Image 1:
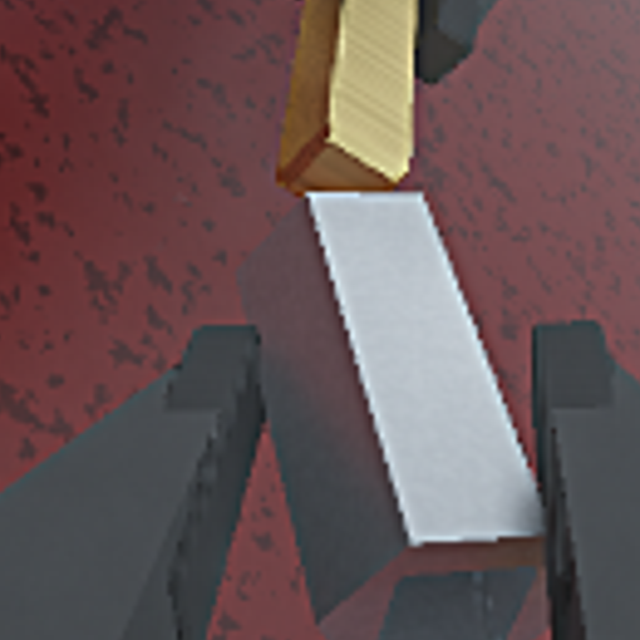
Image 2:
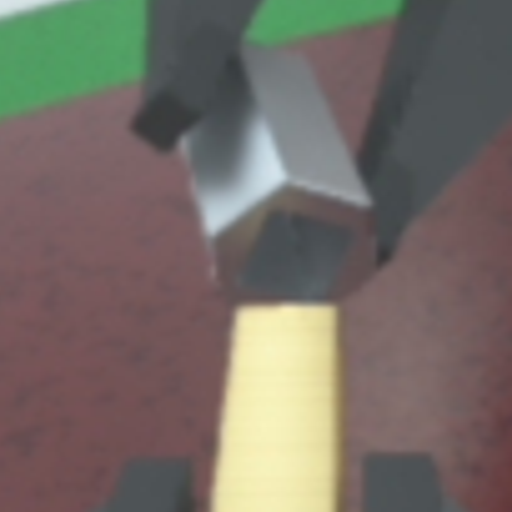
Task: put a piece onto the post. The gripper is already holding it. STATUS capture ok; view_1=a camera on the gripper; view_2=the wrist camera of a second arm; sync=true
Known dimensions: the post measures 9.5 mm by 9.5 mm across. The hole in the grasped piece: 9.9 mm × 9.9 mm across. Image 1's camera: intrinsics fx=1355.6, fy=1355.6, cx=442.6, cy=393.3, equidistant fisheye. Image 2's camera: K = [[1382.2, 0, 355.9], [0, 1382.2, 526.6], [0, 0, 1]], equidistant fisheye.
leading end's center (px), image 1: [345, 269]
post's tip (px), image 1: [340, 183]
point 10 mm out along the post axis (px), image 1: [333, 254]
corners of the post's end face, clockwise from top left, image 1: [331, 135], [399, 178], [349, 228], [282, 188]
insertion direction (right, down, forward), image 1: [0.01, -0.74, 0.68]
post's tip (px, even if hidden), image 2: [289, 345]
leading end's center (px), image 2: [295, 256]
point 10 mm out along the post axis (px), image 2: [292, 297]
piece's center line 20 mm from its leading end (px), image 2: [262, 161]
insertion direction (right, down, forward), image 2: [0.01, 0.59, -0.80]
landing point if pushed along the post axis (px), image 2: [290, 321]
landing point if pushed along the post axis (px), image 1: [355, 165]

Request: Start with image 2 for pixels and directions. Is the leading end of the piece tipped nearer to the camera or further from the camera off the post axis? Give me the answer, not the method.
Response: further

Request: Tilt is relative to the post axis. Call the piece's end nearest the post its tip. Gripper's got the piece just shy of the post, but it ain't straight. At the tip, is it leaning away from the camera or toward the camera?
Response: Away

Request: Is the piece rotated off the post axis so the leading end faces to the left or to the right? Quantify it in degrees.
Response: 13 degrees right

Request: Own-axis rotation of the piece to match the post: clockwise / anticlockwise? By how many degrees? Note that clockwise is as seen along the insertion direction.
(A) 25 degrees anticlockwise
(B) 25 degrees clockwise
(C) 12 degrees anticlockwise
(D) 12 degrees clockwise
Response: B

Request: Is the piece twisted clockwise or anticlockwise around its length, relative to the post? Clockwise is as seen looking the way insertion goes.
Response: anticlockwise

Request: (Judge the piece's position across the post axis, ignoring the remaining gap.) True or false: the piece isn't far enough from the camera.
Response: True

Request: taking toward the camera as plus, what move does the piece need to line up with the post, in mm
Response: -2.6 mm

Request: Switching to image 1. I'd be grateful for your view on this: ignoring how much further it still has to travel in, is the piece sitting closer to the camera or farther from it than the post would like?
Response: closer

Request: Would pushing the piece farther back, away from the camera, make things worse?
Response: No
